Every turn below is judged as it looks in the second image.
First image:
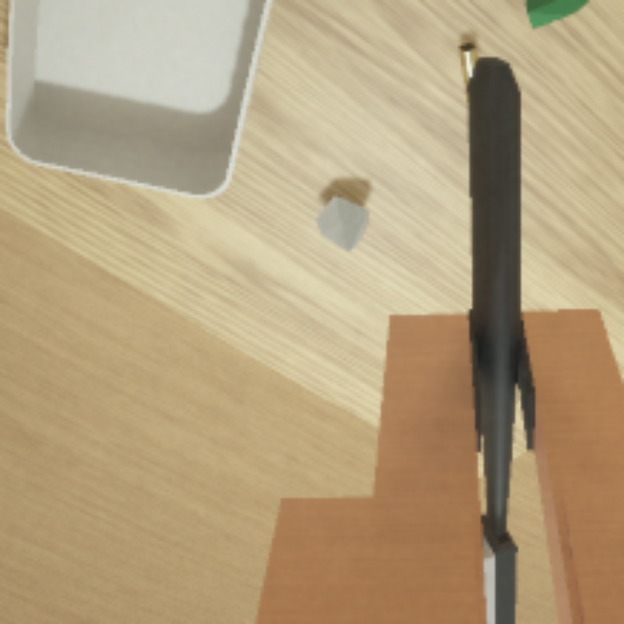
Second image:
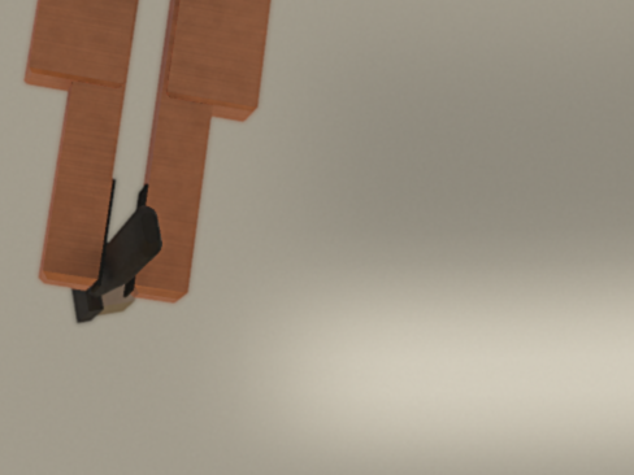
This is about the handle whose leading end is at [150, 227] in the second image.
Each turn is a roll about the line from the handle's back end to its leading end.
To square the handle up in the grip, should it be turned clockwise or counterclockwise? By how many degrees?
Clockwise, 18°
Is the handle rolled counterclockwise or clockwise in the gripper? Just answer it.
Counterclockwise
